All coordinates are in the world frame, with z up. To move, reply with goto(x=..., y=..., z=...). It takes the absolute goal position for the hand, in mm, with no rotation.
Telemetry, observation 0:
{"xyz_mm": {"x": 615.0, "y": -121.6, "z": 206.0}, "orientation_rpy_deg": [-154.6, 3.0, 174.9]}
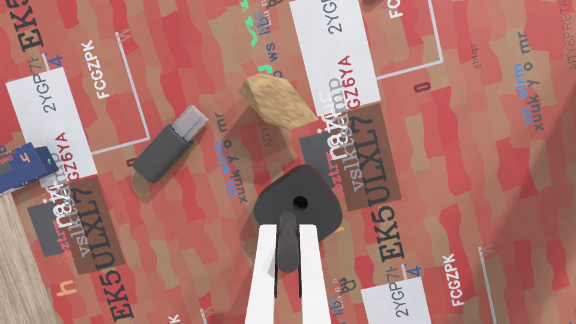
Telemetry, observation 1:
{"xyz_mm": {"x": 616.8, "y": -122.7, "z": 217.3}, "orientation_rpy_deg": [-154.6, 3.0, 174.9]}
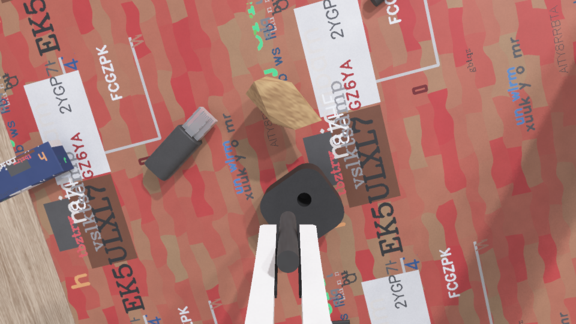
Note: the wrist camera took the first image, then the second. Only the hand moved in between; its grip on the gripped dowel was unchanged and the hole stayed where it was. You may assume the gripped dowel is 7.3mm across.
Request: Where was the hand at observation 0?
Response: {"x": 615.0, "y": -121.6, "z": 206.0}
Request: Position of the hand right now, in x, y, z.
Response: {"x": 616.8, "y": -122.7, "z": 217.3}
